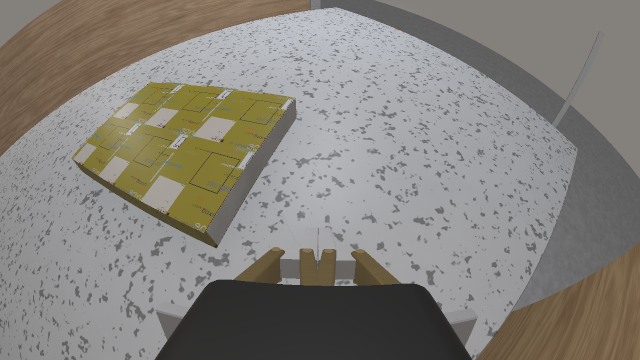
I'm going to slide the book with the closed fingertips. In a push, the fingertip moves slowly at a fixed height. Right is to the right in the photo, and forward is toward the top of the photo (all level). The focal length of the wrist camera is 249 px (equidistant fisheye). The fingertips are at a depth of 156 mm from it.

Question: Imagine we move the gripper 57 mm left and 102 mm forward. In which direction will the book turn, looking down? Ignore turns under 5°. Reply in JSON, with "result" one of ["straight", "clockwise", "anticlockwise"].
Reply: {"result": "anticlockwise"}
